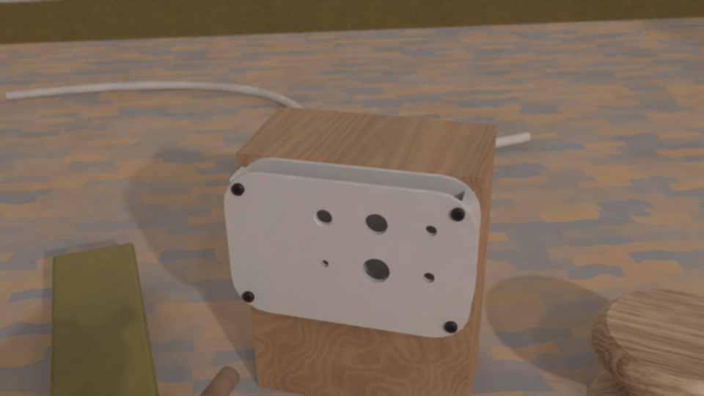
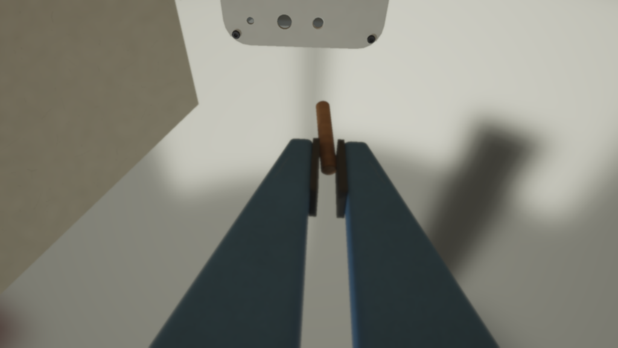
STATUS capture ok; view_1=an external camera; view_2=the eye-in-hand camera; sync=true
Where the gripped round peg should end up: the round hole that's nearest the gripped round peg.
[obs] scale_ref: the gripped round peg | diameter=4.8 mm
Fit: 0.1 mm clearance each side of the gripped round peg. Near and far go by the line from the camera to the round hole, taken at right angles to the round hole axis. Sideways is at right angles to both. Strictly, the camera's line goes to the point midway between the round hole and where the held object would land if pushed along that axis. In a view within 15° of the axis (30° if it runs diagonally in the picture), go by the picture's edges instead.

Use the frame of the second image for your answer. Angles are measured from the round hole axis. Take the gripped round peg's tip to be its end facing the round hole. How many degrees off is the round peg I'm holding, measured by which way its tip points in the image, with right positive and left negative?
-2°
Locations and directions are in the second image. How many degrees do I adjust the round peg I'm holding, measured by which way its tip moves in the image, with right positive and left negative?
2°
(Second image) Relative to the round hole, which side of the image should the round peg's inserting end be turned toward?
Right
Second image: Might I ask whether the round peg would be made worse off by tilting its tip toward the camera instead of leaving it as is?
Yes
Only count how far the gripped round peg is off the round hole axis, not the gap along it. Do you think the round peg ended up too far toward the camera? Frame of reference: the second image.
Yes
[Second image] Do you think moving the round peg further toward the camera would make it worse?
Yes
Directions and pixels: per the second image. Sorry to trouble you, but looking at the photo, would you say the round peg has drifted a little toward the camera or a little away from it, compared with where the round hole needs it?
toward
